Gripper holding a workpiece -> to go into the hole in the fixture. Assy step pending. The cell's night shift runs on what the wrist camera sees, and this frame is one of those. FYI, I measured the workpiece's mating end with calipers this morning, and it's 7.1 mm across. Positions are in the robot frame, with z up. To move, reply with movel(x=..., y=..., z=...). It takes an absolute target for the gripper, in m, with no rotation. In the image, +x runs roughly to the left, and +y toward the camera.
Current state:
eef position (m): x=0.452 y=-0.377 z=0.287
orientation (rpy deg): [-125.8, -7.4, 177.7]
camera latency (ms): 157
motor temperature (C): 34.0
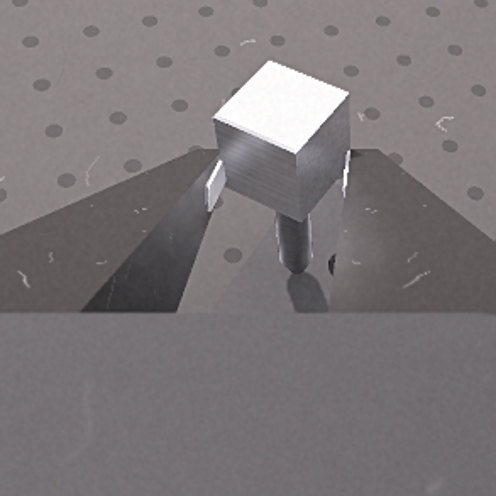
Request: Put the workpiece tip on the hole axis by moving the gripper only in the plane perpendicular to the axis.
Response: movel(x=0.441, y=-0.379, z=0.287)
